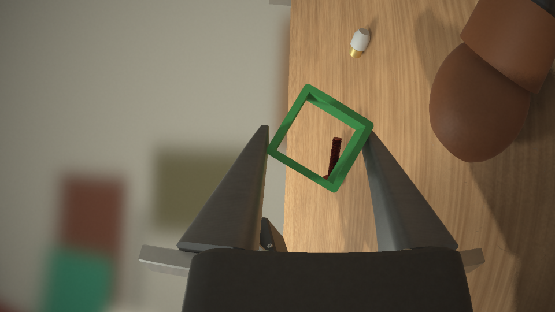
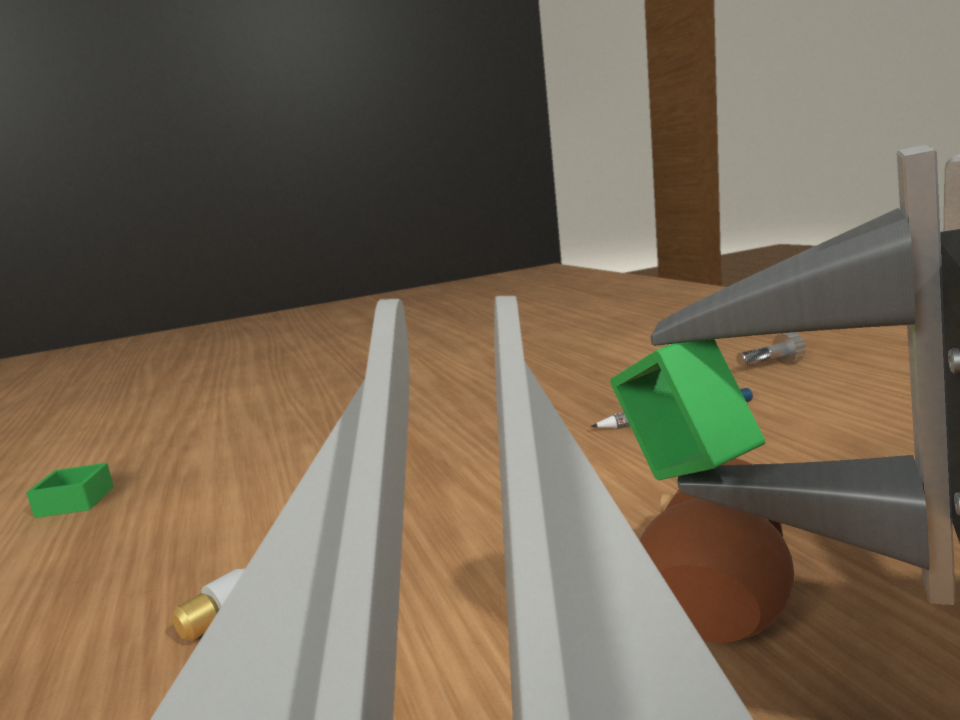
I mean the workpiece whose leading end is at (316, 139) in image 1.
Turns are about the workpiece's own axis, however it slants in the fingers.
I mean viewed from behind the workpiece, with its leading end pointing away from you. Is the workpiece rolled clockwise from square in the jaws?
Yes
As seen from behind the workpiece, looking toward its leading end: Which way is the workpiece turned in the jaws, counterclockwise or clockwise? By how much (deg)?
Clockwise, 29°
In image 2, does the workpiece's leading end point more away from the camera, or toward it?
Toward
